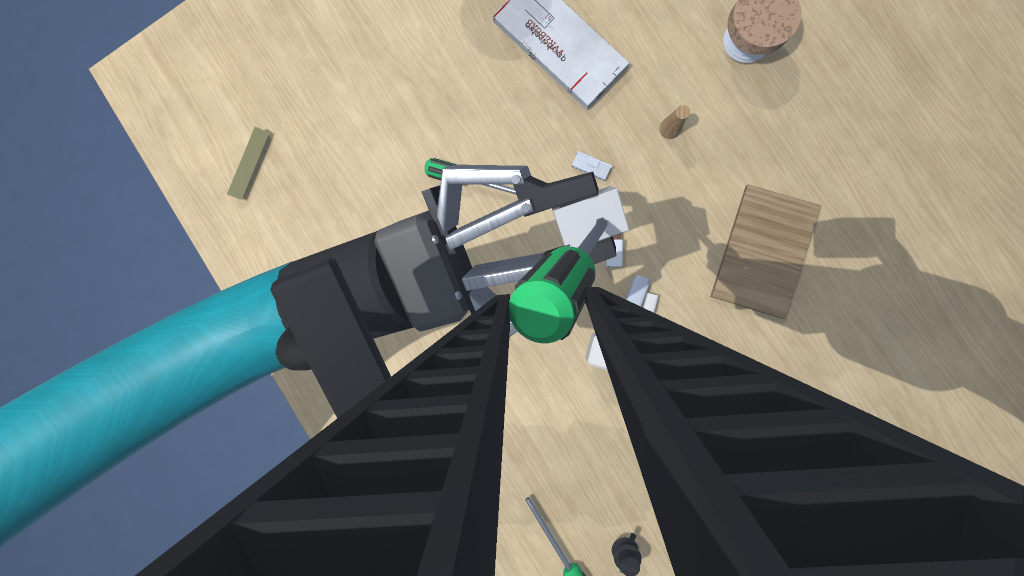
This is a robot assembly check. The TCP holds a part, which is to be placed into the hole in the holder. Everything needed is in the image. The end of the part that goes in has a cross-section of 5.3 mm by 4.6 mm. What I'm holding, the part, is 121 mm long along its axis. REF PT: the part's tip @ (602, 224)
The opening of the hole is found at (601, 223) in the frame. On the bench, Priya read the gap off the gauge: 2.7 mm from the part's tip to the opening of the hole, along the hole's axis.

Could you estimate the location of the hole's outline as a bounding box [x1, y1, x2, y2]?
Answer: [596, 218, 607, 229]
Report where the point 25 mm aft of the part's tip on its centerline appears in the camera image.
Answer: (594, 235)
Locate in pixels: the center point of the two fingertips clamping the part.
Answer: (547, 298)
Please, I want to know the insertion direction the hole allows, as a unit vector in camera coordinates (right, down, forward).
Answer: [0.04, -0.28, 0.96]
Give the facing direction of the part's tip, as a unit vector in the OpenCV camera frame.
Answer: [0.32, -0.33, 0.89]
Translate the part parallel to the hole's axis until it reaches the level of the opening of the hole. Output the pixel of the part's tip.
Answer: (601, 223)
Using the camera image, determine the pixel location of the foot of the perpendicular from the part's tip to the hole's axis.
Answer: (602, 224)
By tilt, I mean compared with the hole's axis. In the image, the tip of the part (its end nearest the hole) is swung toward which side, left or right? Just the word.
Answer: right
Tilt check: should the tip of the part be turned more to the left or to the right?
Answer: left
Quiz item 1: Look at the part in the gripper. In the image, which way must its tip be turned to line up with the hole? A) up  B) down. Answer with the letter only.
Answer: B
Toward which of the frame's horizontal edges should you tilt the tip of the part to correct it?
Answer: Toward the bottom edge
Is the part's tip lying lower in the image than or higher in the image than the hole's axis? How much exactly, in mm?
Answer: 0.1 mm higher
